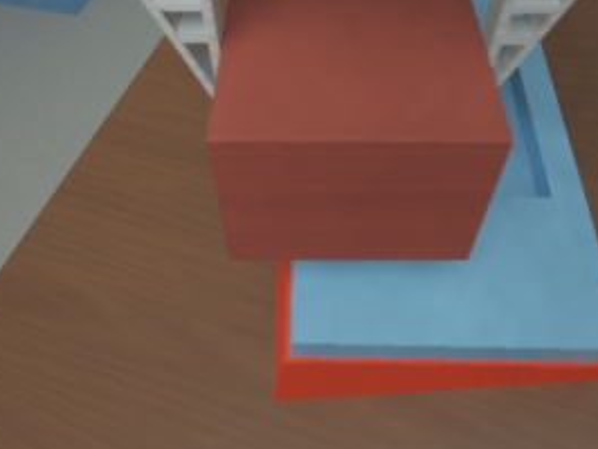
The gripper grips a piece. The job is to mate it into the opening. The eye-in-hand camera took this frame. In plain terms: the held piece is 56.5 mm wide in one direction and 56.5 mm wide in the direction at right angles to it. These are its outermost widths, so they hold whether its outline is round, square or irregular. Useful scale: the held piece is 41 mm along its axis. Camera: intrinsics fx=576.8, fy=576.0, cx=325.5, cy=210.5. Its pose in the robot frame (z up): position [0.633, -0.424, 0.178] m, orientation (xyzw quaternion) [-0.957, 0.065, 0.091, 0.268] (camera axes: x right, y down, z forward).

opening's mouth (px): (442, 115)
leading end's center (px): (345, 172)
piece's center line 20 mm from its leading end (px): (349, 117)
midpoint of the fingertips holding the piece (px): (350, 91)
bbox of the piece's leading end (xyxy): [230, 101, 467, 261]
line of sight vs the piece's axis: 42°
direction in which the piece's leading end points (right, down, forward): [-0.02, 0.61, 0.79]
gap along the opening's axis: 6.9 mm
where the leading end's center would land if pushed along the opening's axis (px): (342, 186)
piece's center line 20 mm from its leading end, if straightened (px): (356, 124)

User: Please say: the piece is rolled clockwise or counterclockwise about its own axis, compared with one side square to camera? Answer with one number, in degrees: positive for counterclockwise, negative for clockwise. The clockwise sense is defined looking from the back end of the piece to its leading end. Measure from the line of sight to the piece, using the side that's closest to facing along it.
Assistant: +5

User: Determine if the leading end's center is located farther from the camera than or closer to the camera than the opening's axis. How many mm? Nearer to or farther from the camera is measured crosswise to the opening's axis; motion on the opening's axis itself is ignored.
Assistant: 37.1 mm closer

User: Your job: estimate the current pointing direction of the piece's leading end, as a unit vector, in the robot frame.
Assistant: [-0.23, -0.10, -0.97]

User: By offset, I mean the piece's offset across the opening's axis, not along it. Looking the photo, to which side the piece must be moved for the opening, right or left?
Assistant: Right

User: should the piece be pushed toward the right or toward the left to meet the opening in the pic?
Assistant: toward the right

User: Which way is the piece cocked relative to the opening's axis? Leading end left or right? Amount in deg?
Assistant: 7° right

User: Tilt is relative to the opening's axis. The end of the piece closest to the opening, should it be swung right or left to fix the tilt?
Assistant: It should be swung left.

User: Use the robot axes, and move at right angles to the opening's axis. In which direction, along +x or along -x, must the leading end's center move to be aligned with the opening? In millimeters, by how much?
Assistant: 32.2 mm +x

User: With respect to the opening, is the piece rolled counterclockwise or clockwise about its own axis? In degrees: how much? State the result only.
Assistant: 0°

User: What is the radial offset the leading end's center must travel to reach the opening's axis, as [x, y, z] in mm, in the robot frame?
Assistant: [32.2, 26.1, -9.9]

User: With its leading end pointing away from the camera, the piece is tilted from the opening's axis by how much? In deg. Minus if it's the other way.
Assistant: -5
